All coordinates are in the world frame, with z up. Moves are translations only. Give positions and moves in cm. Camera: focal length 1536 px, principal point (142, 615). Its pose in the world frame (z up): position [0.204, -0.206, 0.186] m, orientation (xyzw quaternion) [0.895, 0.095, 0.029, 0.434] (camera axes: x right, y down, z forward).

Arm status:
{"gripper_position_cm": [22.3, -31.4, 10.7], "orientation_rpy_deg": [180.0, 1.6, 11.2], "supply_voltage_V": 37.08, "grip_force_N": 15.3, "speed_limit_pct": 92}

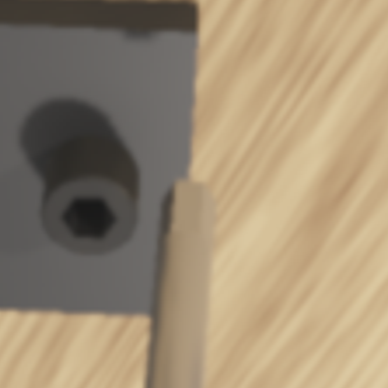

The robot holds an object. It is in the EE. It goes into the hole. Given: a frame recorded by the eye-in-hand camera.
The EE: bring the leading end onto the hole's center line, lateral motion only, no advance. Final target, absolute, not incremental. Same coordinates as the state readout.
[21.3, -32.7, 10.7]
